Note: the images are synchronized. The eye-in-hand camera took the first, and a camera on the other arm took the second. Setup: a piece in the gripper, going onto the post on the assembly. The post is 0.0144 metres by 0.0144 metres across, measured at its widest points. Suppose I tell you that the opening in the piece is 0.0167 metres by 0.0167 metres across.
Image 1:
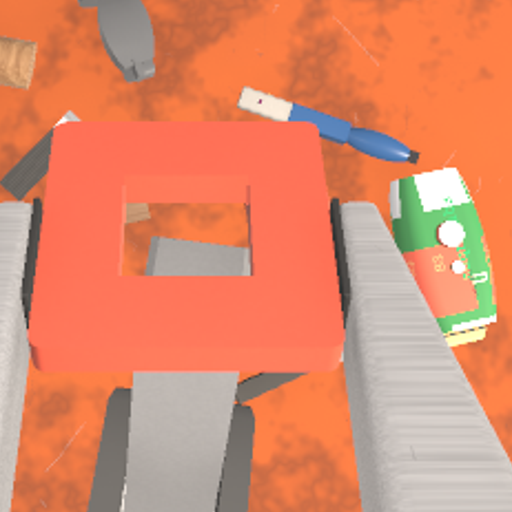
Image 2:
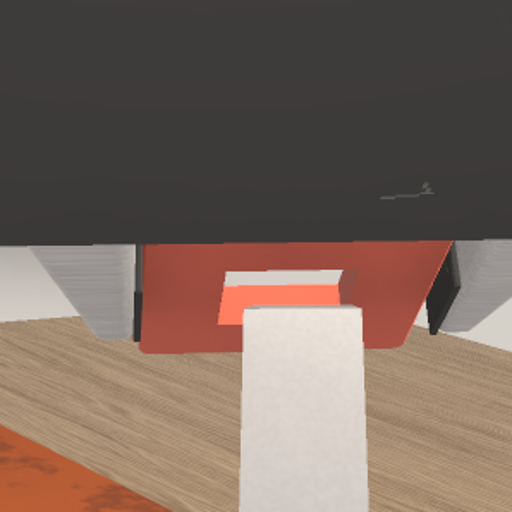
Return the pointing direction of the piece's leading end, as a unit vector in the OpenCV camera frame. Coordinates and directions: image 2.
[0.07, 0.85, -0.52]

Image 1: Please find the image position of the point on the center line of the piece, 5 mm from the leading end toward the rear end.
(186, 226)

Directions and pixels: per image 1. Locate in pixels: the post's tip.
(198, 274)

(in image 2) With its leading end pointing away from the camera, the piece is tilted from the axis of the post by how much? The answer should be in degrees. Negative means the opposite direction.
+5

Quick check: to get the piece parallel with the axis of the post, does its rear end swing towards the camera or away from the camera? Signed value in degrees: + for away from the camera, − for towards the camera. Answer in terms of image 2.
+5

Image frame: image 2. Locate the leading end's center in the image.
(286, 298)

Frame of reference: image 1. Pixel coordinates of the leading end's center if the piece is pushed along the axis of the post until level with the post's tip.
(183, 272)

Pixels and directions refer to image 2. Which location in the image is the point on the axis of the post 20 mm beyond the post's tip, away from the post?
(301, 194)

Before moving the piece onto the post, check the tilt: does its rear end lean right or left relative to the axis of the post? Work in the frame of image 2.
Left

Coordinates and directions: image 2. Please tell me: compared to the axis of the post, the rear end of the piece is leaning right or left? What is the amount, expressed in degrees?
4 degrees left

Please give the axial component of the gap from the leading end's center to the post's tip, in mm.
4.3

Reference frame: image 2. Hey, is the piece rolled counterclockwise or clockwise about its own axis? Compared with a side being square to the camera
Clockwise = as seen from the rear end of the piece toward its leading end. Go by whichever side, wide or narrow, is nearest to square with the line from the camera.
Counterclockwise

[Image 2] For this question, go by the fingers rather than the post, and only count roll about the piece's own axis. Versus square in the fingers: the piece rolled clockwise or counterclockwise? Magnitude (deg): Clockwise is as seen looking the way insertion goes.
0 degrees

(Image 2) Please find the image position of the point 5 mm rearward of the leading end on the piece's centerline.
(284, 262)

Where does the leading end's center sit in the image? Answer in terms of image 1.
(186, 250)

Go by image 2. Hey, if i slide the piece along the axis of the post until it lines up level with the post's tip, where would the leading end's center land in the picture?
(286, 328)

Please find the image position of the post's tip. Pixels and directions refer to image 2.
(302, 327)

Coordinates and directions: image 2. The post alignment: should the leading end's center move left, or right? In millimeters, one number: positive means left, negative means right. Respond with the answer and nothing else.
-2.0

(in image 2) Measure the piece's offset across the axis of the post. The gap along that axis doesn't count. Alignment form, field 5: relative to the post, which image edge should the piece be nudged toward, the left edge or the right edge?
Right edge

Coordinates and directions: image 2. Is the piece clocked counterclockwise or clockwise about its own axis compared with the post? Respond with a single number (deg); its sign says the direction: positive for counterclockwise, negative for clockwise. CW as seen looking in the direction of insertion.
+6

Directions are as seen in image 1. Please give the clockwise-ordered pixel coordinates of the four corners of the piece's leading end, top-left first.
(57, 148), (314, 148), (341, 373), (30, 373)

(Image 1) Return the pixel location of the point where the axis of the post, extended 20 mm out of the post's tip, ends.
(211, 166)

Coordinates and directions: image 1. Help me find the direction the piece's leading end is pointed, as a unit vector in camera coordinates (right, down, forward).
[0.00, 0.71, 0.70]

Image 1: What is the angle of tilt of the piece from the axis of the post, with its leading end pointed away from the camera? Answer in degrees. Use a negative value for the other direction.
+5

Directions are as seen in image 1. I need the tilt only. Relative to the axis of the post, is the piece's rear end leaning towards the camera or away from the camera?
Towards

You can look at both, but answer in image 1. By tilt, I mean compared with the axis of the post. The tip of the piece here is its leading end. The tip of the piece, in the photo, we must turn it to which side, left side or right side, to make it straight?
left

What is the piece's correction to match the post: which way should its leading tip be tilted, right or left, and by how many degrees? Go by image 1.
Left, 4 degrees
